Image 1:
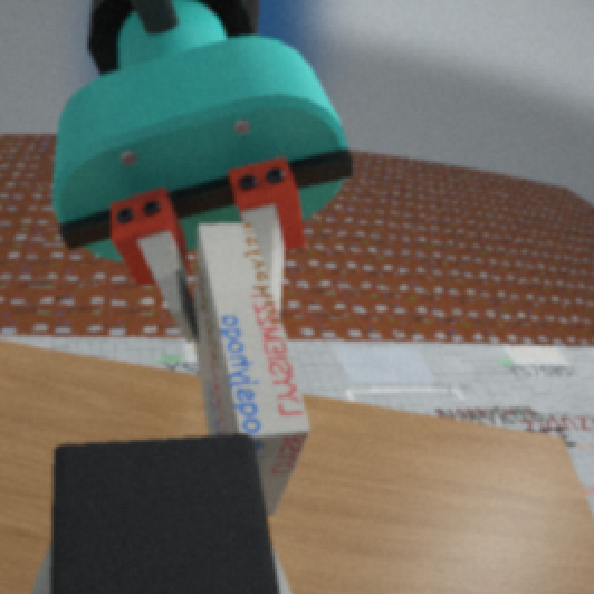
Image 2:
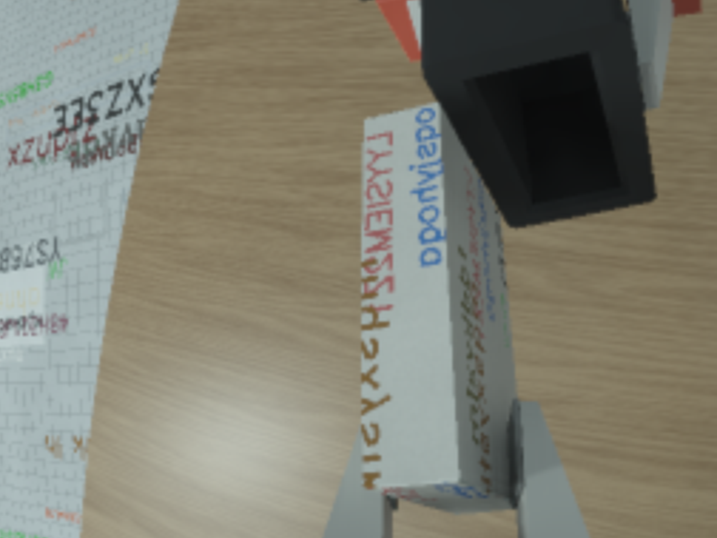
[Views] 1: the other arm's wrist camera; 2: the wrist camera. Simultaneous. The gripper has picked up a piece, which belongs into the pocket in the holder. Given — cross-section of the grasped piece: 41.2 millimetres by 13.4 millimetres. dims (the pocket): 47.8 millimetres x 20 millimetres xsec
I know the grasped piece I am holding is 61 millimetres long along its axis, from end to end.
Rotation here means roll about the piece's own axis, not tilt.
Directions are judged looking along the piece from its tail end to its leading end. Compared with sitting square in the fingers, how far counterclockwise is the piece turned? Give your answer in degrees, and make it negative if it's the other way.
17
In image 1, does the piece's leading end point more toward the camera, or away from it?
Toward
